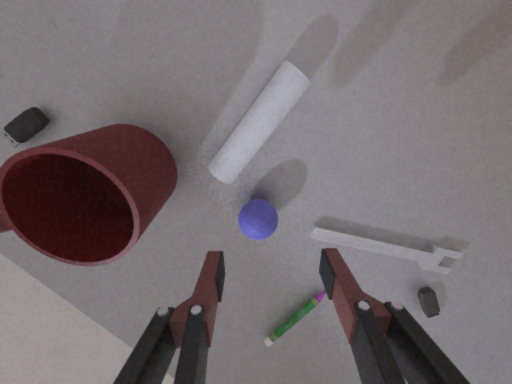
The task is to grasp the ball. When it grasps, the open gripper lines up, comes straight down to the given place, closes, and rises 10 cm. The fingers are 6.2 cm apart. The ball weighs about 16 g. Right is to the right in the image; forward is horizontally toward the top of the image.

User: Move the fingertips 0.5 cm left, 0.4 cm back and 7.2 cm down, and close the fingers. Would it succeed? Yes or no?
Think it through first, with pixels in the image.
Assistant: Open fingertips: (227, 212) and (294, 211)
Their height above the table: 1.2 cm
Way in: clear.
The fingers overlap it by 2.5 cm from their tips.
Width at the pads: 3.6 cm
Once gripped, the pads press on it head-on.
Weight: about 16 g
Center of mass: (258, 219), 0.5 cm horizontally from the middle of where it's gripped
The pads can hold that.
Answer: Yes
